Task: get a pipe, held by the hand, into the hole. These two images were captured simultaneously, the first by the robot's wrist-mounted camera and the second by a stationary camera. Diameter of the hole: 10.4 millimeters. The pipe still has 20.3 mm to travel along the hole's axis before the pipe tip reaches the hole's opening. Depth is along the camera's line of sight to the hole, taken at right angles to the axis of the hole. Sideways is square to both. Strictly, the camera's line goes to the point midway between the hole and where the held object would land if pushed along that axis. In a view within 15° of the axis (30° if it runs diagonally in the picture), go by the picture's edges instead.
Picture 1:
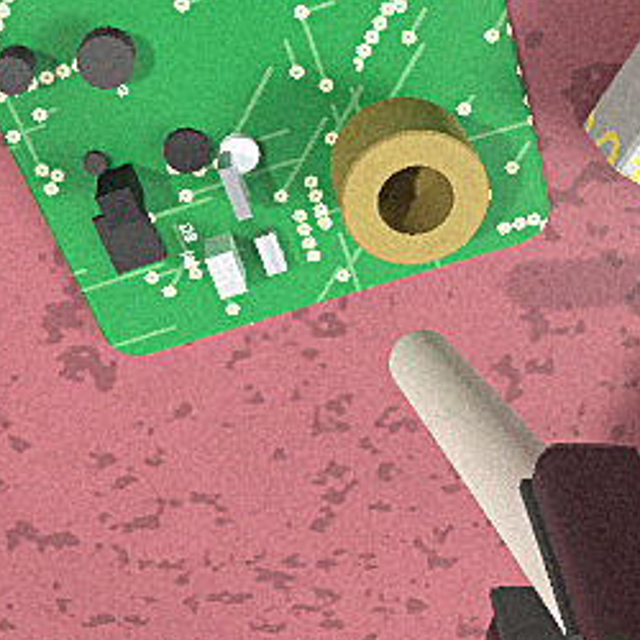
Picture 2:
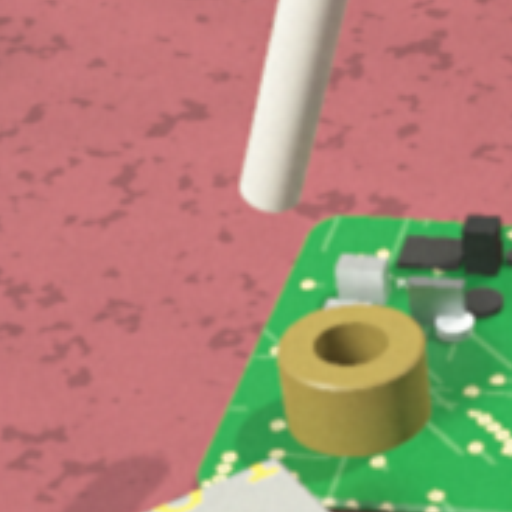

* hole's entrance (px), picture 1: (415, 200)
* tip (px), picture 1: (421, 361)
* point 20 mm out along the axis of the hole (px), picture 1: (446, 279)
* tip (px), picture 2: (270, 190)
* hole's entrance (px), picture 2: (351, 344)
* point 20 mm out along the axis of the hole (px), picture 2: (336, 219)
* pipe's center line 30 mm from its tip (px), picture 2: (309, 17)
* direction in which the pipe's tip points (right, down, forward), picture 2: [-0.28, 0.61, 0.74]
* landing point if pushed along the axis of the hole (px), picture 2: (288, 316)
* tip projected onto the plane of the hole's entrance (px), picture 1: (395, 275)

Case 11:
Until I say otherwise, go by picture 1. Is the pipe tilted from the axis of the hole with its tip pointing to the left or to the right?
left

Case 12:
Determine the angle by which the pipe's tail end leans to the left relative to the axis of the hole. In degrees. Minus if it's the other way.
-8

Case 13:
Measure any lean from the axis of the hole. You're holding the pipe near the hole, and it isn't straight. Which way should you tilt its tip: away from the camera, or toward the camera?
toward

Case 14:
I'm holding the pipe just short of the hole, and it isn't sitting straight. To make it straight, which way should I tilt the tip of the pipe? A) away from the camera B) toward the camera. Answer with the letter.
B

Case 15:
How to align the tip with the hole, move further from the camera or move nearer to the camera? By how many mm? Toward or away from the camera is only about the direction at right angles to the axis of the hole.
nearer, 10.0 mm

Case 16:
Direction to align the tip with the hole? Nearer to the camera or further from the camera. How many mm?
nearer, 10.0 mm
